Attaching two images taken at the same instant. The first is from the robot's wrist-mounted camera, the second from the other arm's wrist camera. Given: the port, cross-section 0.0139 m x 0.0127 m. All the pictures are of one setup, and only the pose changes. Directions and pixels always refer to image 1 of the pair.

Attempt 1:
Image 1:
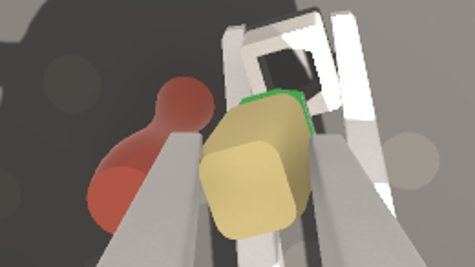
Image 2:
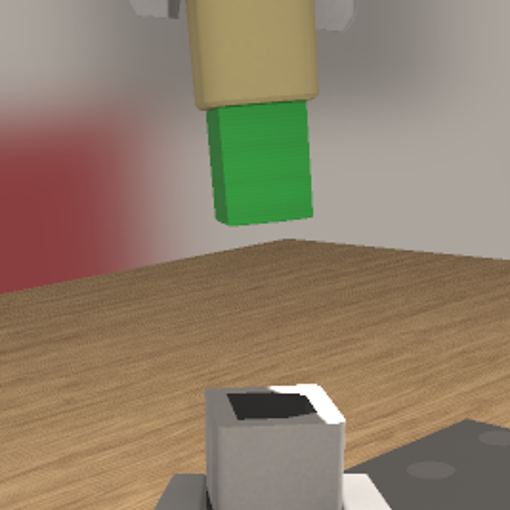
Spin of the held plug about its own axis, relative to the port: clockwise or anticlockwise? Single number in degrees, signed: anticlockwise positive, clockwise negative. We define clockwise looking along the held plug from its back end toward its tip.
1

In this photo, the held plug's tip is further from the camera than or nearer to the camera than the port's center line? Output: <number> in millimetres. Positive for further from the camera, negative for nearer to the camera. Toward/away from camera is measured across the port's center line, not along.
1.9

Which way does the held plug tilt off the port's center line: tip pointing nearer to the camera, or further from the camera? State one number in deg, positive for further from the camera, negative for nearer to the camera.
1

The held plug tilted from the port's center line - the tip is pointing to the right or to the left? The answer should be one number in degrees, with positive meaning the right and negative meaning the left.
5

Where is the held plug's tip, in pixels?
(281, 121)

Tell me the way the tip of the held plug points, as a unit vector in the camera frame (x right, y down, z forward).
[0.16, -0.29, 0.94]

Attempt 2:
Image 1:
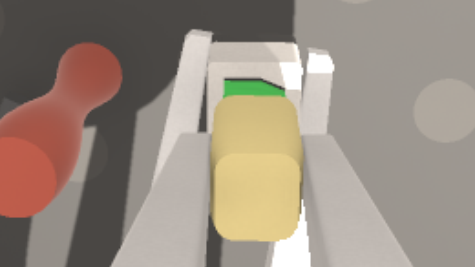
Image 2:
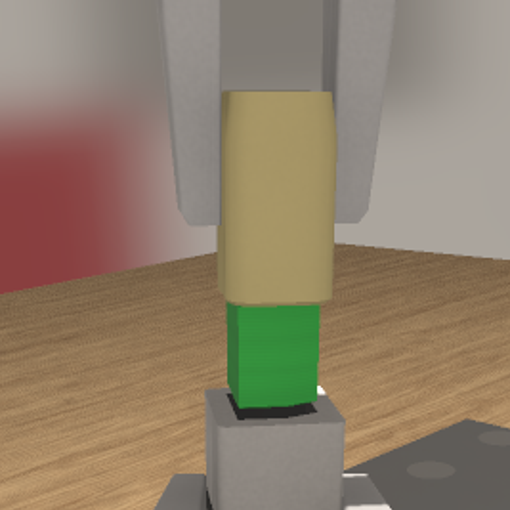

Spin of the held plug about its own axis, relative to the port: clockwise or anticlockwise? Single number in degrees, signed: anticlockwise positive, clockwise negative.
0

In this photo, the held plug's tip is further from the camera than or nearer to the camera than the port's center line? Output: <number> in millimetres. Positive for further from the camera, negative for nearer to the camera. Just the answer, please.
0.0

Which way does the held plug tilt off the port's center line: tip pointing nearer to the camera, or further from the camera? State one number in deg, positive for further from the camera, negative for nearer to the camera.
0

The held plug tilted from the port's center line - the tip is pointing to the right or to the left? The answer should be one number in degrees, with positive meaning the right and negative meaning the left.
0

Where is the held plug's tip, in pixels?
(254, 112)

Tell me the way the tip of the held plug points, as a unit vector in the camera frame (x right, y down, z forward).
[-0.01, -0.36, 0.93]

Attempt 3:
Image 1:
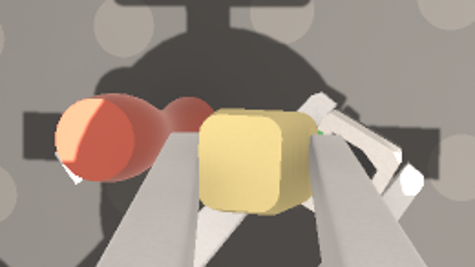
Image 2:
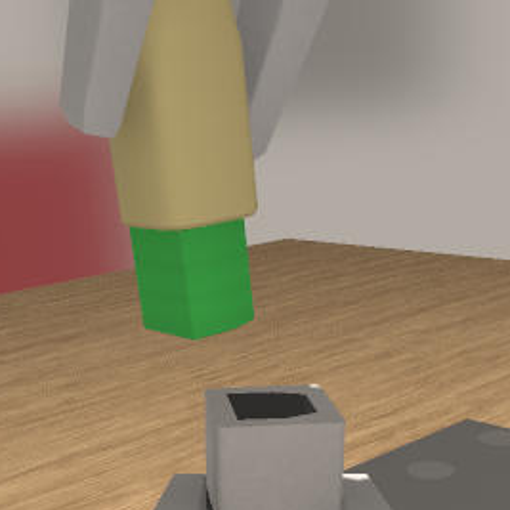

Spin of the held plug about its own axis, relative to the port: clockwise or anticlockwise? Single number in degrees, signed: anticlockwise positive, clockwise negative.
29

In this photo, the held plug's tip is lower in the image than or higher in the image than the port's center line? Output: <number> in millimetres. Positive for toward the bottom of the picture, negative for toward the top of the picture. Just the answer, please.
-5.5

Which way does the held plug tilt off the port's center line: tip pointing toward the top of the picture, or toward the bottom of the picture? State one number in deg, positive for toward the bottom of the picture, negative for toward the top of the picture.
3

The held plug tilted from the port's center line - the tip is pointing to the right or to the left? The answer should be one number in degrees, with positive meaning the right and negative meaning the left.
5

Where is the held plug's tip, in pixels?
(292, 154)

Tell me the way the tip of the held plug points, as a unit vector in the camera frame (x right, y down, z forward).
[0.24, -0.03, 0.97]

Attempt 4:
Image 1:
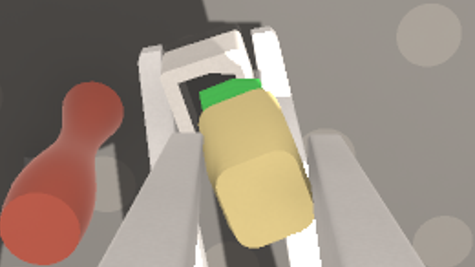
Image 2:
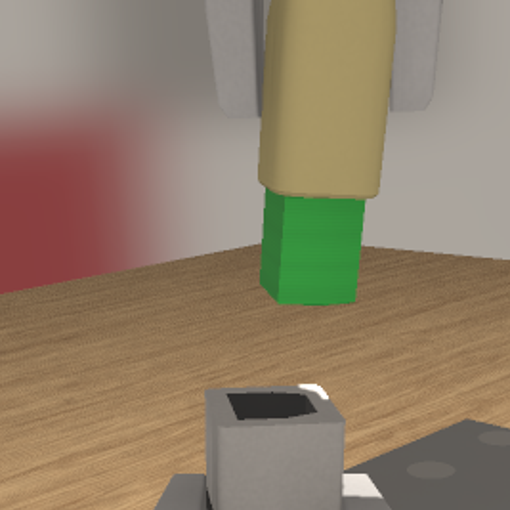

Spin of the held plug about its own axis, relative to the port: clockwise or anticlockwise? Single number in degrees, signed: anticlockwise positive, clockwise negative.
3

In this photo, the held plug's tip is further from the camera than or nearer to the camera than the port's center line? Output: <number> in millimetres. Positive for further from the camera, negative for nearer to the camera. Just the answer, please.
-3.6

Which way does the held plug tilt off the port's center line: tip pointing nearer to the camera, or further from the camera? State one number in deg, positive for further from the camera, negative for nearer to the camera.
-1

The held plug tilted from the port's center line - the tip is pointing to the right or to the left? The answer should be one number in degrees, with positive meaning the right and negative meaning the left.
-3

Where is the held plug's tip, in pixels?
(239, 109)

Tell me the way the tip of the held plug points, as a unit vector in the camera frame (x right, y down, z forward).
[-0.11, -0.38, 0.92]

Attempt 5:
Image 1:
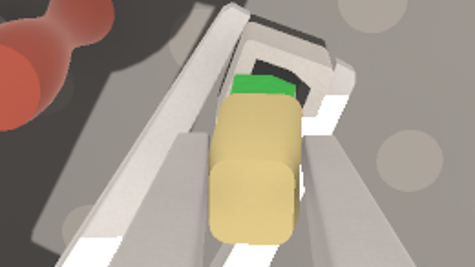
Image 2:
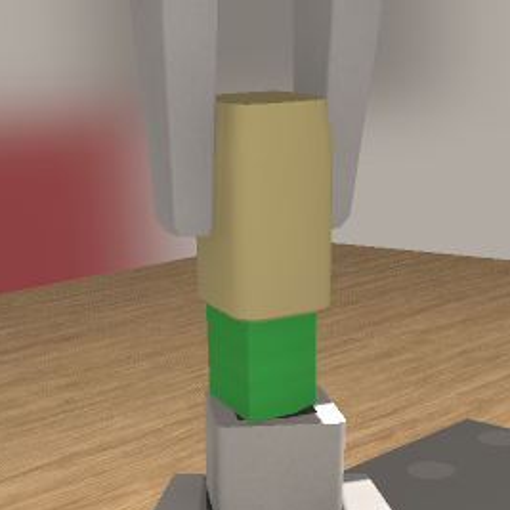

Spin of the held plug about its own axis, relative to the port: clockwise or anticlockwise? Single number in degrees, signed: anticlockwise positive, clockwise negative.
19

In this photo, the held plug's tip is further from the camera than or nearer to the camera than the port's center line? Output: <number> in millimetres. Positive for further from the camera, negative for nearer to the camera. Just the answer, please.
1.0

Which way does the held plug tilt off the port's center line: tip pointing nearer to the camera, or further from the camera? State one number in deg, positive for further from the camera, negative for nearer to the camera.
-3

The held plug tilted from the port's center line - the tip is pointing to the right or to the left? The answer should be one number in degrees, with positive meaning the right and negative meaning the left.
4

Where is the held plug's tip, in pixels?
(264, 106)

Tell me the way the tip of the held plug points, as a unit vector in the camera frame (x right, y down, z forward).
[0.06, -0.41, 0.91]
